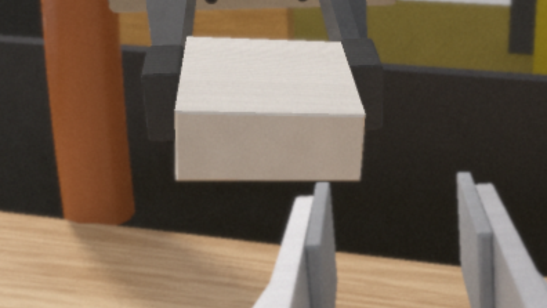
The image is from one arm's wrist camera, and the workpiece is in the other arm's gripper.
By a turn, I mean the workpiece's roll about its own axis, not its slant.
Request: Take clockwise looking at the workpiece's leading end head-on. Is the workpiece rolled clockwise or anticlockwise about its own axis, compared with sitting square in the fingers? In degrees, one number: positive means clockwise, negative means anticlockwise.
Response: +4
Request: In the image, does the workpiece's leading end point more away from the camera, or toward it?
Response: toward
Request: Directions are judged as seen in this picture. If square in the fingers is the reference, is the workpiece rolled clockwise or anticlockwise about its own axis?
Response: clockwise
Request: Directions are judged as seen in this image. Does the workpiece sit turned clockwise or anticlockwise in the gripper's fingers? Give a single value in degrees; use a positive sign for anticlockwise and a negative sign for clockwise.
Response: -4
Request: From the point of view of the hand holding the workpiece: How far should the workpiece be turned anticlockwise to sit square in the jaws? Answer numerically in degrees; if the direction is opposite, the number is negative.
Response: -4
